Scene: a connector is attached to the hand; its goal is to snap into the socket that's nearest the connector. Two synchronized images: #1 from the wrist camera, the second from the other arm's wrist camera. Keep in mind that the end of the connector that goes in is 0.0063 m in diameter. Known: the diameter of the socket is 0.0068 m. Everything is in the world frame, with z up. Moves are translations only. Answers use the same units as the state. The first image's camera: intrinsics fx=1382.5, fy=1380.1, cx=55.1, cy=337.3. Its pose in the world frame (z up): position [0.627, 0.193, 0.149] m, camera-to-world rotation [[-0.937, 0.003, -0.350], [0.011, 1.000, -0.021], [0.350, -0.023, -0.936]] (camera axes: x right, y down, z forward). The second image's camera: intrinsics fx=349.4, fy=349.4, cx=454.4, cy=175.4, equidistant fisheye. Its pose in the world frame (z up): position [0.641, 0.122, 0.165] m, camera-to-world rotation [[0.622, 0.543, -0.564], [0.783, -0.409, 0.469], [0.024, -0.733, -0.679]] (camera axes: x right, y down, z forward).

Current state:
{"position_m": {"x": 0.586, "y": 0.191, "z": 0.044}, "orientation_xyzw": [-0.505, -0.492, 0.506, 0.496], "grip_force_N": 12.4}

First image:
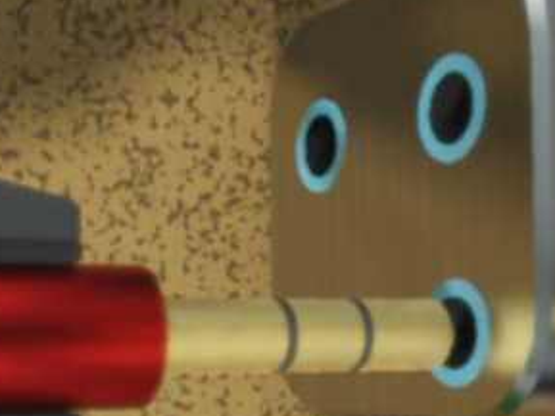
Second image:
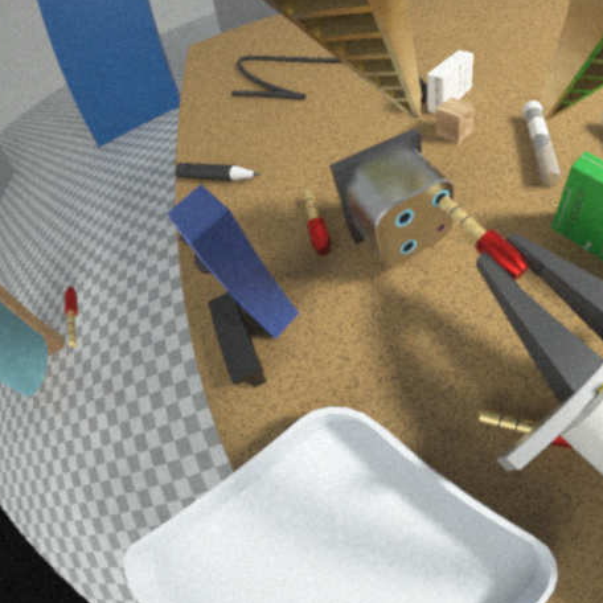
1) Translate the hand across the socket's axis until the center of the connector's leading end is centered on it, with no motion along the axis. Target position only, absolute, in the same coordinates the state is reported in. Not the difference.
{"x": 0.586, "y": 0.191, "z": 0.044}

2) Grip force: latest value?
12.4 N
